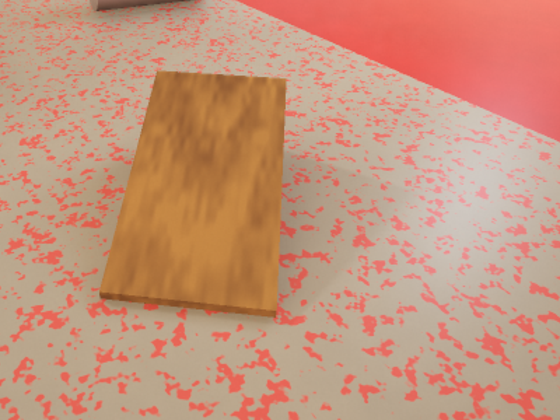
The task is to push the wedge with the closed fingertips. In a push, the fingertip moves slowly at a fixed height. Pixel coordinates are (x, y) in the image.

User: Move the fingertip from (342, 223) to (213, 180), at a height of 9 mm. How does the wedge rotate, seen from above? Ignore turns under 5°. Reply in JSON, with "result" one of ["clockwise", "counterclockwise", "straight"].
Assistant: {"result": "clockwise"}
